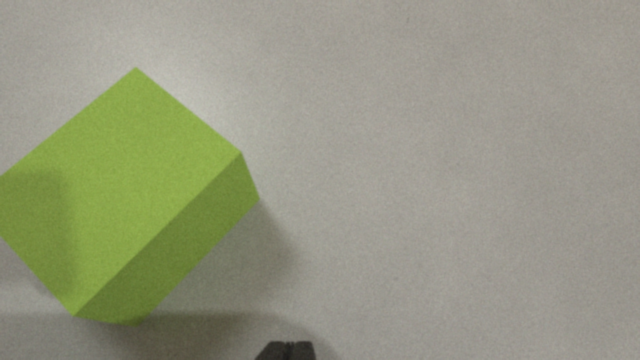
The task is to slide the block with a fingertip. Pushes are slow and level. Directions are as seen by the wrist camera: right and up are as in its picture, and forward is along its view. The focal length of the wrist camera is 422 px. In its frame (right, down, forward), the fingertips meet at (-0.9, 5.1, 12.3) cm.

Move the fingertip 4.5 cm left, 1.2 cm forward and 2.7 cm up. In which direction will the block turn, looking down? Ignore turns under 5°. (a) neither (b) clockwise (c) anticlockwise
b
